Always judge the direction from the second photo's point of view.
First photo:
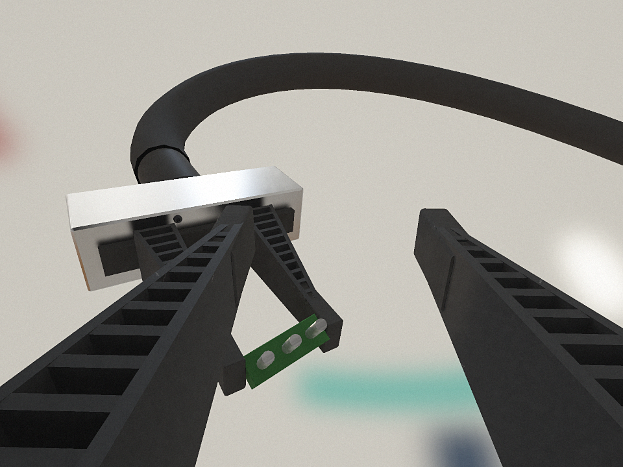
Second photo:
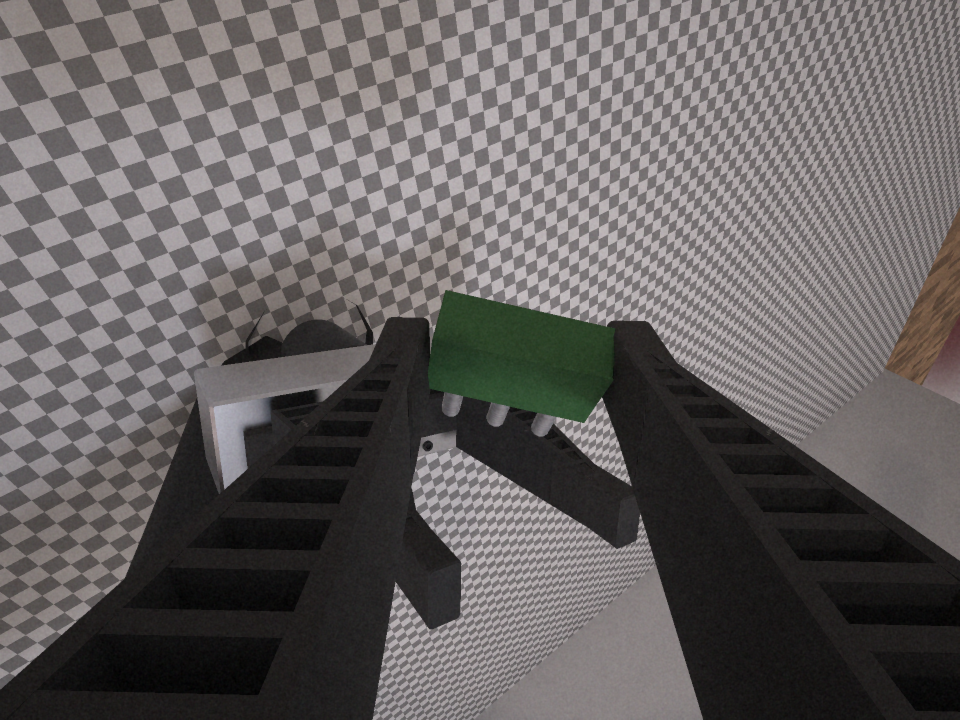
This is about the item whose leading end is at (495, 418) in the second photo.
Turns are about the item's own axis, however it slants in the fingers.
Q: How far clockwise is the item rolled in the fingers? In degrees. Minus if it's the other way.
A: 9
